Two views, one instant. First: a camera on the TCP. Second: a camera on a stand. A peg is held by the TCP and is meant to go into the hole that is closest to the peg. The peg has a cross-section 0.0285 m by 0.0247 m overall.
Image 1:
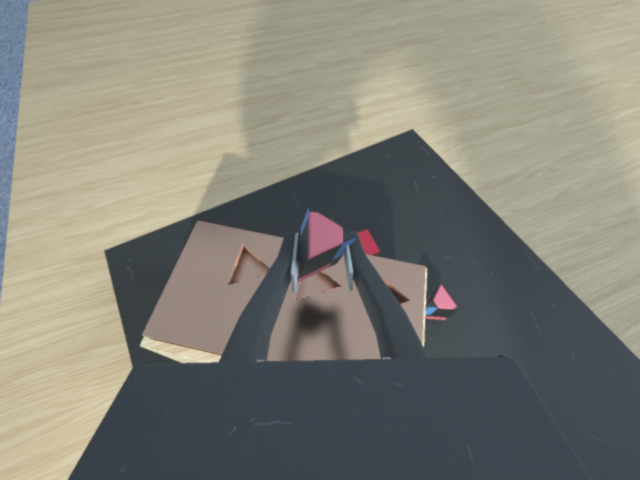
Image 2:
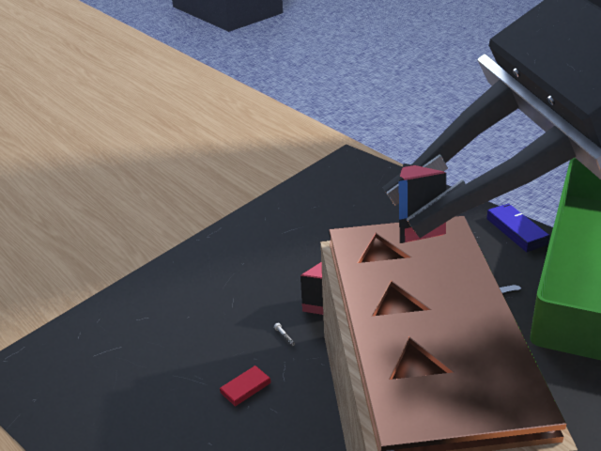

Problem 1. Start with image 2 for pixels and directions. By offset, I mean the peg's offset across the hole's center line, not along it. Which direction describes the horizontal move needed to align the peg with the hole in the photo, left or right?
Left

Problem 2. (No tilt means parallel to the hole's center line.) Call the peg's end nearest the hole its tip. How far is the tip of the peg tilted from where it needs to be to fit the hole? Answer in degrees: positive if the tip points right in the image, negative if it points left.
+2°

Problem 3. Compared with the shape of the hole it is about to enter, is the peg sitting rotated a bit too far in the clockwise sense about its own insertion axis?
No

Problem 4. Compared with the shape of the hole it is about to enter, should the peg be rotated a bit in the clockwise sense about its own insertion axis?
Yes

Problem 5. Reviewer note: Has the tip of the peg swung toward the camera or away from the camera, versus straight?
The tip has swung 12° toward the camera.

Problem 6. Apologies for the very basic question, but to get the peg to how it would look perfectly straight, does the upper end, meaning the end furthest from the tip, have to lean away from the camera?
No

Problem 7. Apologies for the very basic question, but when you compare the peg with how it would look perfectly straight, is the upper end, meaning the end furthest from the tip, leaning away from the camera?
Yes
